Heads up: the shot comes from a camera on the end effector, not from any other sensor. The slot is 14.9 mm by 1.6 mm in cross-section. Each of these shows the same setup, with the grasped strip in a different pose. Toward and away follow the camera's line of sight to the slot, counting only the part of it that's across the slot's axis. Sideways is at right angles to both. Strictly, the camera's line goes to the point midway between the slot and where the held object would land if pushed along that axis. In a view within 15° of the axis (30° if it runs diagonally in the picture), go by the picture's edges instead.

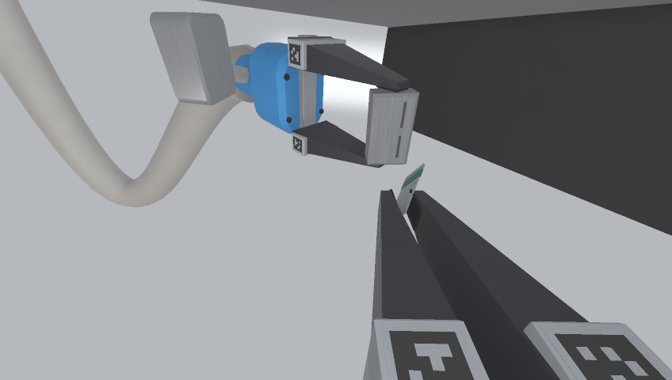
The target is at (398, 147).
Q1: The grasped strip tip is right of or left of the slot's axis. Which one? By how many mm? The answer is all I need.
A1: 1.0 mm right
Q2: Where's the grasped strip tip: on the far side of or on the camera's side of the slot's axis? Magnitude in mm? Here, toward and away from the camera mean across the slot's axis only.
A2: 2.0 mm to the far side
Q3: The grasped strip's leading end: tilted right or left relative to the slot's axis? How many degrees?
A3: 31 deg right
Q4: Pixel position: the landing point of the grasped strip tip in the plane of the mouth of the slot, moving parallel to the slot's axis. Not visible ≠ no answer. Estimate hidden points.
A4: (401, 148)
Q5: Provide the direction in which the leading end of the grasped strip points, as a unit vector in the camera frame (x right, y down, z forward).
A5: [0.47, -0.68, 0.55]
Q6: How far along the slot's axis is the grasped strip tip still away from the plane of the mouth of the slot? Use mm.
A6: 30.7 mm

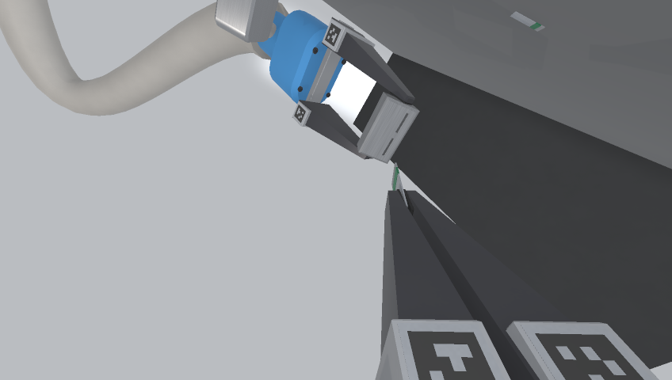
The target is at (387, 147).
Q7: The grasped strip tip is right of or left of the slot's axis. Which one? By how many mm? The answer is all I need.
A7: 3.2 mm left
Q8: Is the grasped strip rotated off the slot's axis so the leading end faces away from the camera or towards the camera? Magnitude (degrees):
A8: 4 deg towards
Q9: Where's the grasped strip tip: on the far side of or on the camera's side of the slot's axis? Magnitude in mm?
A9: 9.9 mm to the camera's side
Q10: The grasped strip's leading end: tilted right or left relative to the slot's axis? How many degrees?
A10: 5 deg right
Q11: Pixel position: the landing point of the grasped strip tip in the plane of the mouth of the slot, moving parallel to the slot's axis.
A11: (379, 138)
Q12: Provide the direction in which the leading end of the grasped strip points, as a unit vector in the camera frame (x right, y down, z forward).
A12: [0.09, -0.63, 0.77]
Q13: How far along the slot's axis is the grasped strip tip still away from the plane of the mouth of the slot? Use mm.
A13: 55.9 mm

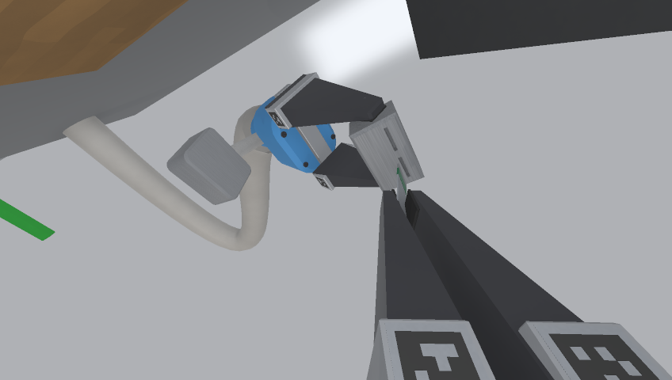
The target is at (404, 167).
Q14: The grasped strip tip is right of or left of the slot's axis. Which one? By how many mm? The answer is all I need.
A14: 2.4 mm left
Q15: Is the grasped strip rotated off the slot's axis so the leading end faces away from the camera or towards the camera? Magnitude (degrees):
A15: 4 deg away
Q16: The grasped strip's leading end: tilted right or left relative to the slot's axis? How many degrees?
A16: 8 deg right
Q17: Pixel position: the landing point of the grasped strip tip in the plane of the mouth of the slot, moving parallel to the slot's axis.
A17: (400, 167)
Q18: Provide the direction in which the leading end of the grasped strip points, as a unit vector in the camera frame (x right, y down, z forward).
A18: [0.24, -0.63, 0.74]
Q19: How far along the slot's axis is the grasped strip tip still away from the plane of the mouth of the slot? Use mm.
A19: 6.2 mm

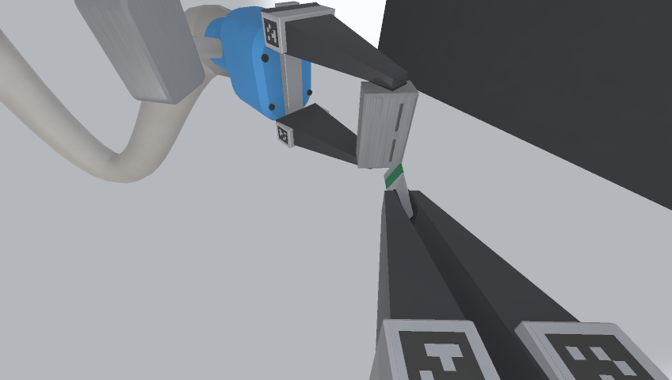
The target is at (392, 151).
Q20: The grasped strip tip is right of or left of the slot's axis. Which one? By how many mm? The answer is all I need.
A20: 2.9 mm left
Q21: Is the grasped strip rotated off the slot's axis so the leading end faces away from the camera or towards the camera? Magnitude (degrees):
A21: 9 deg towards
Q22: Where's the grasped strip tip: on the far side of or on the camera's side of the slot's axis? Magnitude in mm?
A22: 0.4 mm to the far side
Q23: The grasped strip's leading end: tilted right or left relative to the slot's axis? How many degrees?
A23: 3 deg right
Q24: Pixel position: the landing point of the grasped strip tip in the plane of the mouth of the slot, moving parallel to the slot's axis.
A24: (387, 153)
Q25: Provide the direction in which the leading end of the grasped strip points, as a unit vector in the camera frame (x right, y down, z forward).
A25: [0.01, -0.80, 0.60]
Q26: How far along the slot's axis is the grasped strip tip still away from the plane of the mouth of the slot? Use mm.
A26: 12.4 mm

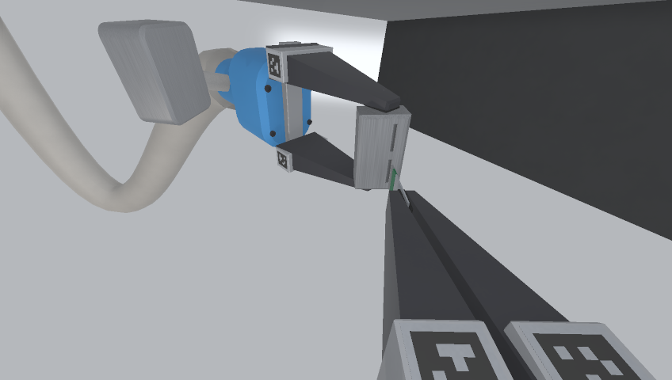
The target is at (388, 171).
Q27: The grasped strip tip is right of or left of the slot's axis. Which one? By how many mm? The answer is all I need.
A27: 0.0 mm
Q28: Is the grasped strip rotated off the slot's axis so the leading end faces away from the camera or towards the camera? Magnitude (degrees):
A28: 0 deg
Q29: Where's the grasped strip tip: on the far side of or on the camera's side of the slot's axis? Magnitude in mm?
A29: 0.0 mm
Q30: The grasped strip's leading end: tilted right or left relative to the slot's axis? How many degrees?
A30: 0 deg
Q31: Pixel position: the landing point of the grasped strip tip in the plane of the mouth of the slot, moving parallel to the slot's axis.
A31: (388, 171)
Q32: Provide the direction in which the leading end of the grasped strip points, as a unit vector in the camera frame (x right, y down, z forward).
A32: [0.03, -0.57, 0.82]
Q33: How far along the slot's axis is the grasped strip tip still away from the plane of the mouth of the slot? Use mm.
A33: 5.1 mm

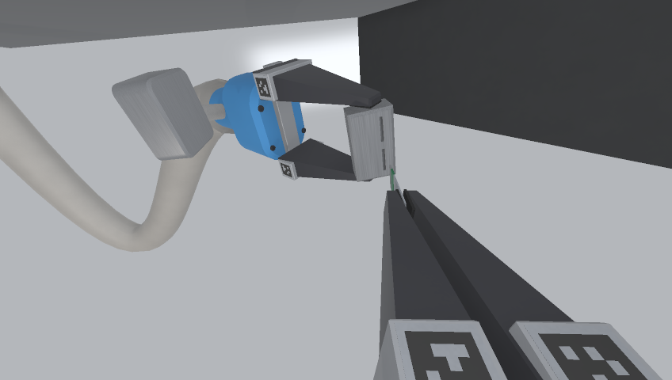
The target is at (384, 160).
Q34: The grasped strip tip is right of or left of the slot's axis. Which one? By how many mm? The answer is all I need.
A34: 1.6 mm left
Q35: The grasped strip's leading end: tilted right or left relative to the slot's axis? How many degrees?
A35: 5 deg right
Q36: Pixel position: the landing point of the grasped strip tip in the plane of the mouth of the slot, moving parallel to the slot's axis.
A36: (381, 160)
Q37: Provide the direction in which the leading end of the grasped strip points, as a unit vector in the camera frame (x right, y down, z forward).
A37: [0.03, -0.58, 0.82]
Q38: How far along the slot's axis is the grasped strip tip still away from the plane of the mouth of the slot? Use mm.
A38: 20.1 mm

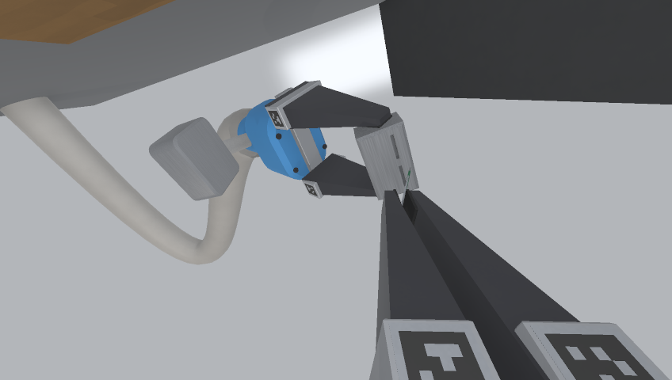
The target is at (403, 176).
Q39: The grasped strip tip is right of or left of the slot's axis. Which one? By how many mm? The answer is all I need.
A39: 1.8 mm right
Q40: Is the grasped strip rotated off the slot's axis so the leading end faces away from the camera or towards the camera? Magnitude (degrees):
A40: 13 deg away
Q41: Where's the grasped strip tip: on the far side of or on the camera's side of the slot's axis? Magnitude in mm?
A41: 2.9 mm to the camera's side
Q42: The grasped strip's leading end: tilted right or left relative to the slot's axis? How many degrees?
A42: 16 deg right
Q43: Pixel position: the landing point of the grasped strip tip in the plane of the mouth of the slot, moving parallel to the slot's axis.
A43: (404, 171)
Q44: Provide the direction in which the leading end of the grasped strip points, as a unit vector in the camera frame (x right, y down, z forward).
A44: [0.38, -0.49, 0.78]
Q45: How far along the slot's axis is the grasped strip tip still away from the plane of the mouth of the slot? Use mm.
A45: 8.5 mm

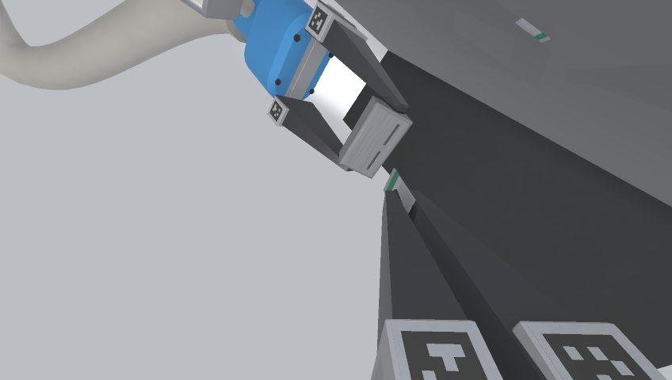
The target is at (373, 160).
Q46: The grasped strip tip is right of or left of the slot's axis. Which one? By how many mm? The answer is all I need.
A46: 5.2 mm right
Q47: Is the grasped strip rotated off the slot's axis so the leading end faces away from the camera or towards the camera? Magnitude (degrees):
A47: 5 deg away
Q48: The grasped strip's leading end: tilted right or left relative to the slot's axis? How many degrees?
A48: 4 deg left
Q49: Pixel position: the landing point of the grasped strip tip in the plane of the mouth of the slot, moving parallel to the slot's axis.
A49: (381, 158)
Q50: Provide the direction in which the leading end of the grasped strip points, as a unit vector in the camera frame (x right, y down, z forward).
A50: [0.00, -0.49, 0.87]
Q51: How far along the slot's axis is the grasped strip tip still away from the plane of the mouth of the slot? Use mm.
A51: 26.7 mm
